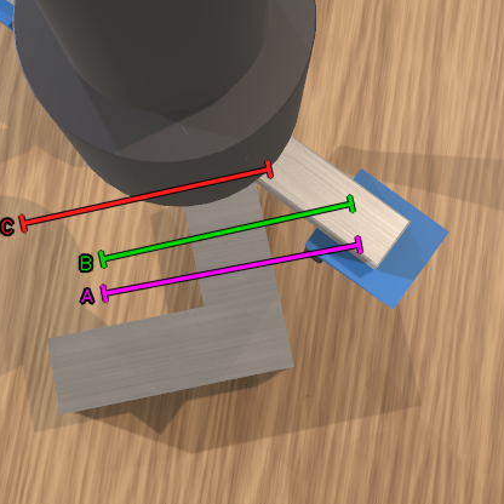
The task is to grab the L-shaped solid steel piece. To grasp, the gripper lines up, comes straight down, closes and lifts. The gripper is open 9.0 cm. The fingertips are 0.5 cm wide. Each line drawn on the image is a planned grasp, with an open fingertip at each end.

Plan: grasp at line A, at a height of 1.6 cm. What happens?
It's held firmly, and lifts cleanly.
